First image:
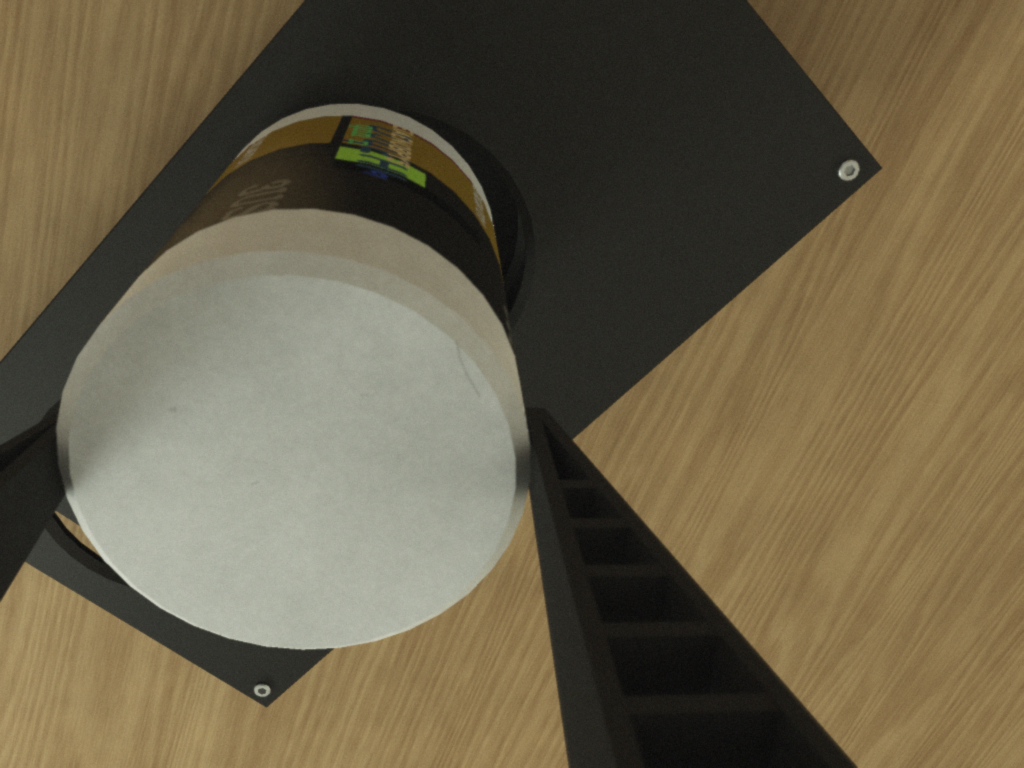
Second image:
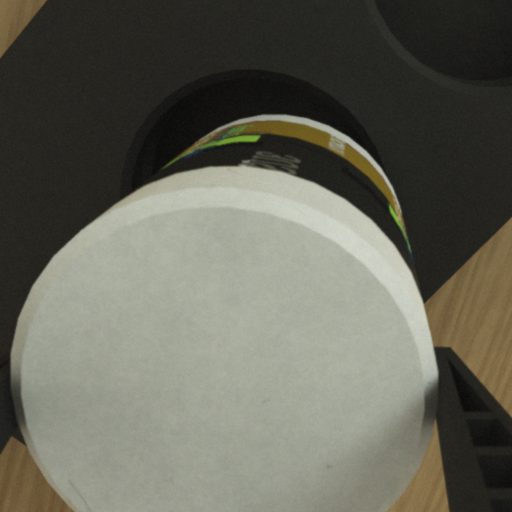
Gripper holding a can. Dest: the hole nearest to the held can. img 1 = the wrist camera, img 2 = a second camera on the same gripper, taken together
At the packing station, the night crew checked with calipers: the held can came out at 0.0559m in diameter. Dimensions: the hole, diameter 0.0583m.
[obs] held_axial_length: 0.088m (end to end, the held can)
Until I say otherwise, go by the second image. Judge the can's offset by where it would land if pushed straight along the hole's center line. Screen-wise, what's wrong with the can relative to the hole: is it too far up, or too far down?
It's too far down on the screen.
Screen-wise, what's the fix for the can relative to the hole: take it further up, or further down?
Take it further up on the screen.
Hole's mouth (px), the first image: [389, 259]
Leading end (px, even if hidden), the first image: [356, 243]
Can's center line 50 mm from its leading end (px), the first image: [331, 346]
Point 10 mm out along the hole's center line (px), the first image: [387, 276]
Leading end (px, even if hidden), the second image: [282, 238]
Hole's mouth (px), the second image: [257, 208]
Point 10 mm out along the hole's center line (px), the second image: [252, 217]
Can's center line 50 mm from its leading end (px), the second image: [258, 308]
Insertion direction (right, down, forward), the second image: [-0.07, -0.34, 0.94]
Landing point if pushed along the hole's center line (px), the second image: [284, 232]
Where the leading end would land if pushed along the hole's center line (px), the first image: [359, 233]
